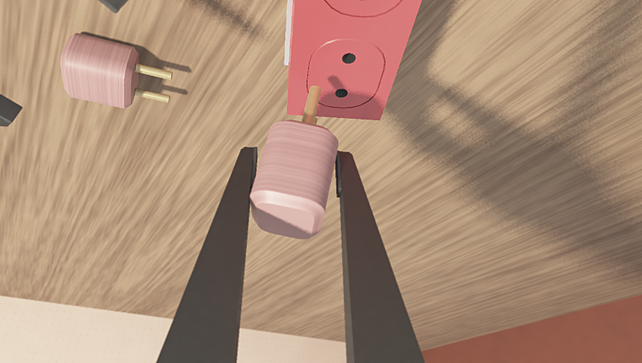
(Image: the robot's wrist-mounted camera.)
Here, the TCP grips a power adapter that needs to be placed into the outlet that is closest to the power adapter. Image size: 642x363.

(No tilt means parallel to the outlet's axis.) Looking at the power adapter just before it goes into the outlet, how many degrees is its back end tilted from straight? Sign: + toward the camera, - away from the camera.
-4°
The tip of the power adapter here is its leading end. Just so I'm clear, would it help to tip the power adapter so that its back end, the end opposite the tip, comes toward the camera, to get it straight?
Yes
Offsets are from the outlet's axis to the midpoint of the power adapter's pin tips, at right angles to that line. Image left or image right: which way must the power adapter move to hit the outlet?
Image right
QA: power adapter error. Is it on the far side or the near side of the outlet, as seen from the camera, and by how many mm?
Far side, 3.1 mm
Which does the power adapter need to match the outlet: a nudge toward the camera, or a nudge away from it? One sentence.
It needs a nudge toward the camera.
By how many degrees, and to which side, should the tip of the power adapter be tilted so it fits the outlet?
12° to the left
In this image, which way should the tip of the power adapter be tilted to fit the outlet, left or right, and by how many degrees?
Left, 12 degrees
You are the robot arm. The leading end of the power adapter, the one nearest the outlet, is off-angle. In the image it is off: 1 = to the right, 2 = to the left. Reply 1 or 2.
1
